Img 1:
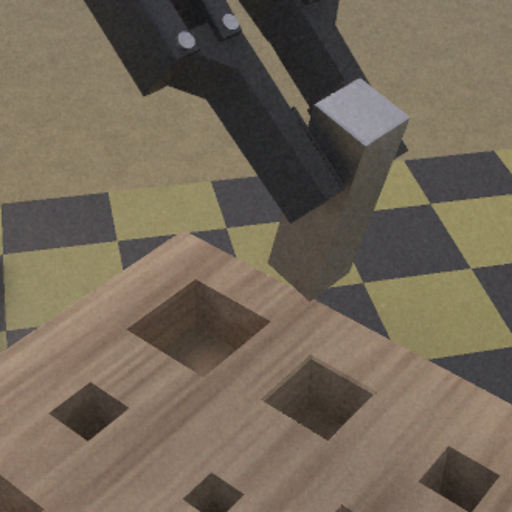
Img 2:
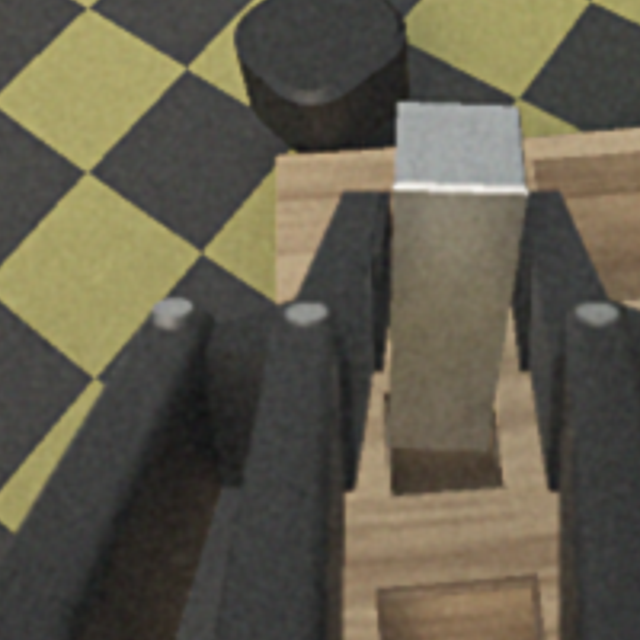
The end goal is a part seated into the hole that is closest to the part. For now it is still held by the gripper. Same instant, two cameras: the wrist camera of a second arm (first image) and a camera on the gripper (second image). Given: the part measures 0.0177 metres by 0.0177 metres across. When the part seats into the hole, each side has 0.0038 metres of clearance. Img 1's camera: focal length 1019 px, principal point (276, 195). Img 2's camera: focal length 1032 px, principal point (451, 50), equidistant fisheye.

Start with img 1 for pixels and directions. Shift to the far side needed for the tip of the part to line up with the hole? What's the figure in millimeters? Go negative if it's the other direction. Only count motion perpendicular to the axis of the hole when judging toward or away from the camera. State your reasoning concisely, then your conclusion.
Img 1: leading end at (308, 268), hole at (319, 396)
Img 2: leading end at (437, 410), hole at (442, 438)
Let g be the gap along the axis, d the offset away from img 1's camera, and s the offset to the right in img 1
s ≈ -6.3 mm
In img 1 it looks 37.0 mm out along the axis: 0.69 g + 0.72 d + 0.01 s = 37.0
In img 2 it looks 5.2 mm out along the axis: 0.28 g - 0.58 d + 0.76 s = 5.2
Solving: g = 47.7 mm, d = 5.8 mm
Answer: -5.8
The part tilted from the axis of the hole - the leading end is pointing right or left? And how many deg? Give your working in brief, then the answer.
Leading end at (308, 268)
50 mm back along its center line: (347, 154)
If it were straight, that would be at (317, 125)
The difference has a component of 31.7 px right
At about 3.74 px/mm, that's 31.7 / 3.74 = 8.5 mm
Its rear end leans asin(8.5 / 50) = 10° that way, so its leading end points left
Answer: 10 degrees left
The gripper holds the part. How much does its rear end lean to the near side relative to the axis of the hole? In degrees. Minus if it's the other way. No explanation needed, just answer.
12
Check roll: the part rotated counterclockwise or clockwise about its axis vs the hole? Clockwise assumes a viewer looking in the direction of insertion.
clockwise
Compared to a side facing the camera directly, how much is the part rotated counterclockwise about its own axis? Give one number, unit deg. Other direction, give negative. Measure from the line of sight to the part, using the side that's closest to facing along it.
-29
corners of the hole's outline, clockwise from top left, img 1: (263, 399), (311, 356), (373, 392), (328, 438)
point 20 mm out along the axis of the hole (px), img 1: (323, 350)
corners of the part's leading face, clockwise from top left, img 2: (393, 372), (481, 375), (484, 449), (390, 447)
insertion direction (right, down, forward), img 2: [0.00, 0.62, 0.79]
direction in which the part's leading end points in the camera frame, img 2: [-0.06, 0.80, 0.60]
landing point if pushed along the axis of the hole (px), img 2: (440, 473)
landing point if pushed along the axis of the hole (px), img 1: (300, 381)
